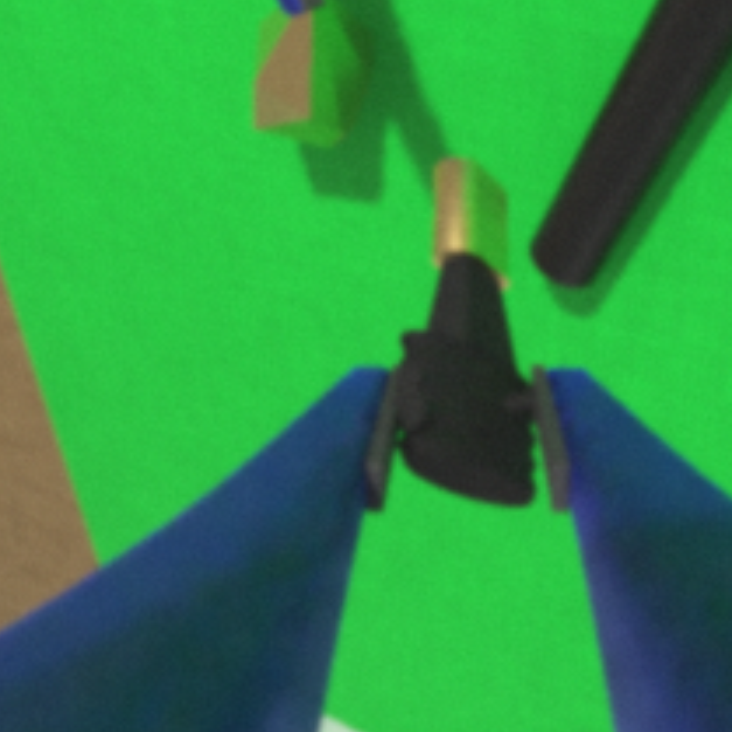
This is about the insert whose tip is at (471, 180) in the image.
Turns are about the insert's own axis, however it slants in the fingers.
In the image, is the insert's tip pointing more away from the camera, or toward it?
Away

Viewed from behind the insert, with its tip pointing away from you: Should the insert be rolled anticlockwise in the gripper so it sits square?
No

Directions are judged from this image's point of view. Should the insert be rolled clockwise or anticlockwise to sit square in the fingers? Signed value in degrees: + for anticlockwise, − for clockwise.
-26

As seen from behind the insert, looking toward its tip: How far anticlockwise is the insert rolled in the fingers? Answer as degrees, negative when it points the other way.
26

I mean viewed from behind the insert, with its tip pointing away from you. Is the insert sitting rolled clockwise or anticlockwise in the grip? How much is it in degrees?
26° anticlockwise
